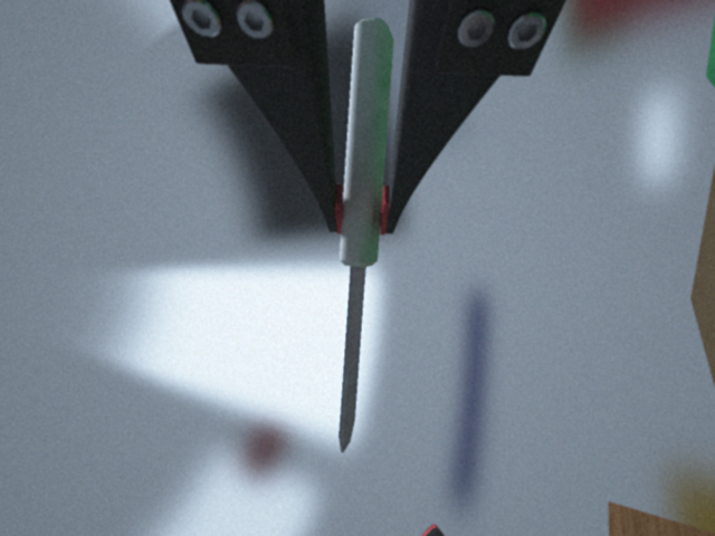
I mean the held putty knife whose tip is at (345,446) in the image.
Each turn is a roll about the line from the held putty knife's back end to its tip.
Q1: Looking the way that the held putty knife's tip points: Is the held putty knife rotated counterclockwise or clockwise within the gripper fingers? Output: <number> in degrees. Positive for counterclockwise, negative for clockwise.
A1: -18

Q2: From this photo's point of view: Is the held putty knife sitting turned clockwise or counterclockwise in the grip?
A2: clockwise

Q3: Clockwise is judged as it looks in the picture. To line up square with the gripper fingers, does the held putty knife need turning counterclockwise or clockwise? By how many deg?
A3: 18 degrees counterclockwise
